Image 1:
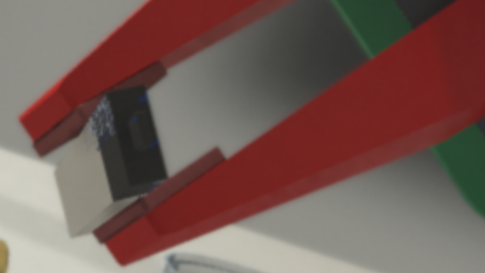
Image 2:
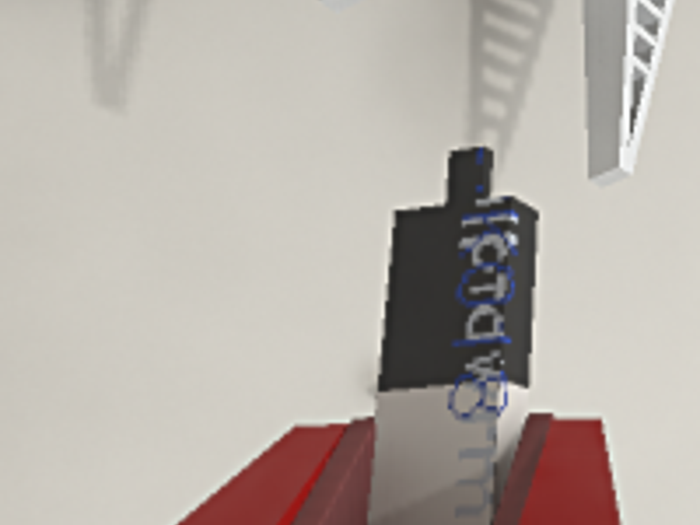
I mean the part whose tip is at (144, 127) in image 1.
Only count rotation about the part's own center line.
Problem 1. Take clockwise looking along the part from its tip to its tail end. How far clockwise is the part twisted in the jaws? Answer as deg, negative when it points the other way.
21

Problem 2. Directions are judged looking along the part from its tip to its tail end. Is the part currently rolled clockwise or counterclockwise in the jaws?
clockwise

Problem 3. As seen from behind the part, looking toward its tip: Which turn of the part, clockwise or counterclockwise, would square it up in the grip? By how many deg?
clockwise, 21°

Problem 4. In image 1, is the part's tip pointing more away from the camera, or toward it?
toward

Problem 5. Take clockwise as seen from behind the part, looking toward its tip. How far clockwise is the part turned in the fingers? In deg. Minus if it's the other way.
-21
